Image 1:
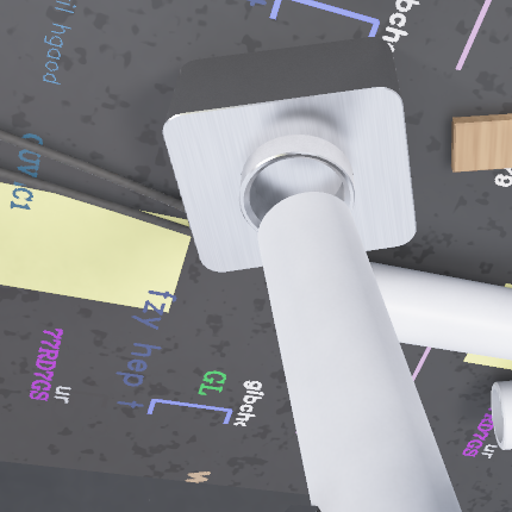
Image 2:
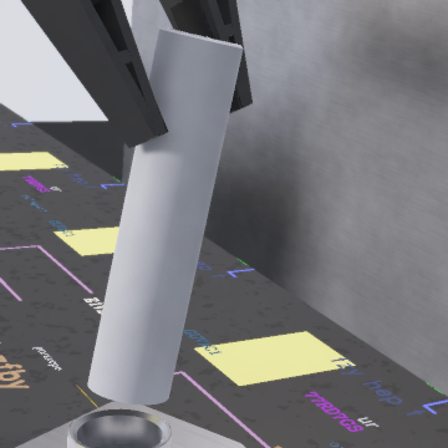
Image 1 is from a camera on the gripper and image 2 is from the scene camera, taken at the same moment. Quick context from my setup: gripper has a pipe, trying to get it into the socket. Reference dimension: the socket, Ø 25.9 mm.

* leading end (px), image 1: (306, 230)
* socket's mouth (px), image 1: (297, 200)
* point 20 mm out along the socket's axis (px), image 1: (296, 249)
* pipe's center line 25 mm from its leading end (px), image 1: (325, 299)
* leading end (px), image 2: (128, 390)
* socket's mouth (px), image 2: (120, 430)
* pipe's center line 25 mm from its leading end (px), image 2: (144, 312)
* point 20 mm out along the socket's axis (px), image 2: (124, 370)
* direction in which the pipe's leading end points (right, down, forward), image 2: [-0.23, 0.96, 0.14]
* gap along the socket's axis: 13 mm
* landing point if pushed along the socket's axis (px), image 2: (126, 427)
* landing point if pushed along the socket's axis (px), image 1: (306, 199)
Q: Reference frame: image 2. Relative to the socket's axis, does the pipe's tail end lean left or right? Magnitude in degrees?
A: 8 degrees right
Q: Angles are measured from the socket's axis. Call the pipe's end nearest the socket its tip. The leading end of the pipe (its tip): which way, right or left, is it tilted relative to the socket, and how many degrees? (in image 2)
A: Left, 8°
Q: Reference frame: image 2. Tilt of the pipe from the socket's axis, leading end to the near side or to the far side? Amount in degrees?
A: 7 degrees to the near side
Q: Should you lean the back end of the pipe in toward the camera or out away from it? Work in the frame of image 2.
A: toward
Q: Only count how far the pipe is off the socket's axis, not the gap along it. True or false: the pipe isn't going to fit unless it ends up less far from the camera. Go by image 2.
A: True
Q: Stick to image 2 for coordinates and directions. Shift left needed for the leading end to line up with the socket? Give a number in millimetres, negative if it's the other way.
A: 2
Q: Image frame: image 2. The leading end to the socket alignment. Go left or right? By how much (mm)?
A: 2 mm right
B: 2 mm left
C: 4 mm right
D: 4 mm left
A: B
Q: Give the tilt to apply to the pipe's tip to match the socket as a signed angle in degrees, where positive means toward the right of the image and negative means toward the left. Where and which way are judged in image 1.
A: +10°
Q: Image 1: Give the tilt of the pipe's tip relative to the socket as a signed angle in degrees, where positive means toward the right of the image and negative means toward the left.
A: -10°
